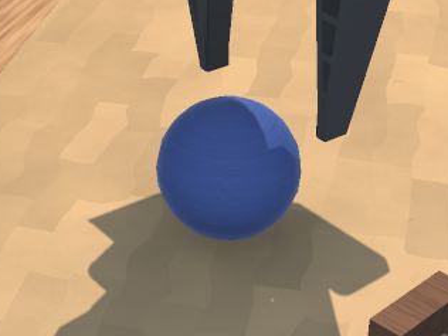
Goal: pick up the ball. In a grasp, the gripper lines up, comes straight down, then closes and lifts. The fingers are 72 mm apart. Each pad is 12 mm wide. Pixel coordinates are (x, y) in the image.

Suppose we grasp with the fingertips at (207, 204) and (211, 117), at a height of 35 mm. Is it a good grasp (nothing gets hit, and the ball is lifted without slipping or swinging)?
Yes.
